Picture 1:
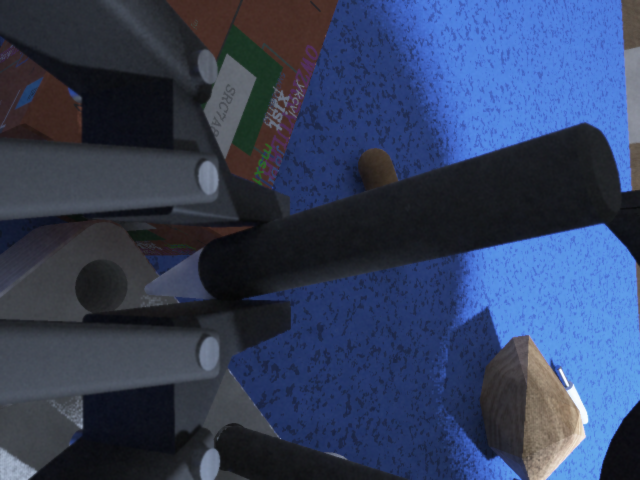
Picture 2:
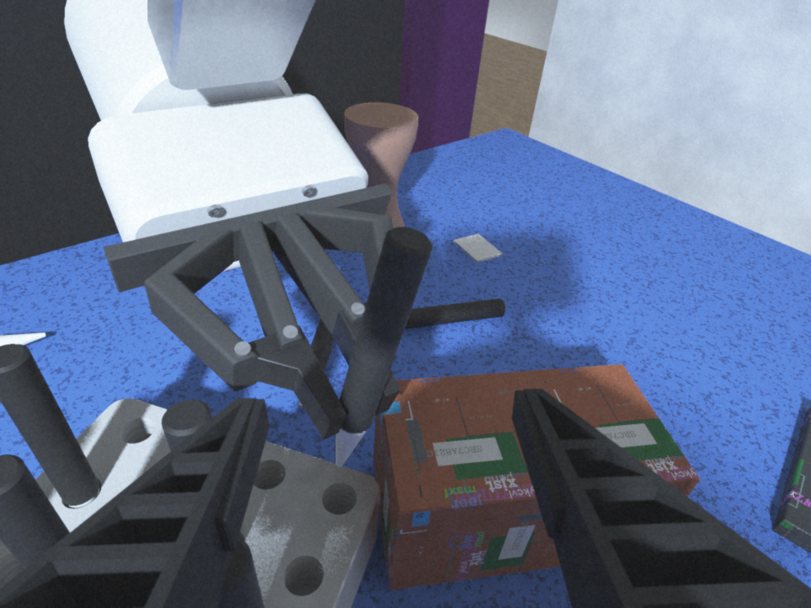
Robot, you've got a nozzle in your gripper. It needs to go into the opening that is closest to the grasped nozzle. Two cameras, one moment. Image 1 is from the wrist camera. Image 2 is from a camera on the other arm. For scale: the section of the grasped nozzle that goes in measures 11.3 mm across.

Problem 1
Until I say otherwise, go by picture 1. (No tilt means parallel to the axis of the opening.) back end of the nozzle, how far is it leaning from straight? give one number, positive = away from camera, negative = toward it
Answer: +4°
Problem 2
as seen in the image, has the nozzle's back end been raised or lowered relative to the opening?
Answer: it's been raised.
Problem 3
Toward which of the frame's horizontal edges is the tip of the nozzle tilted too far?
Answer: Toward the bottom edge
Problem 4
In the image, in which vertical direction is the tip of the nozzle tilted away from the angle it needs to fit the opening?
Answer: Down
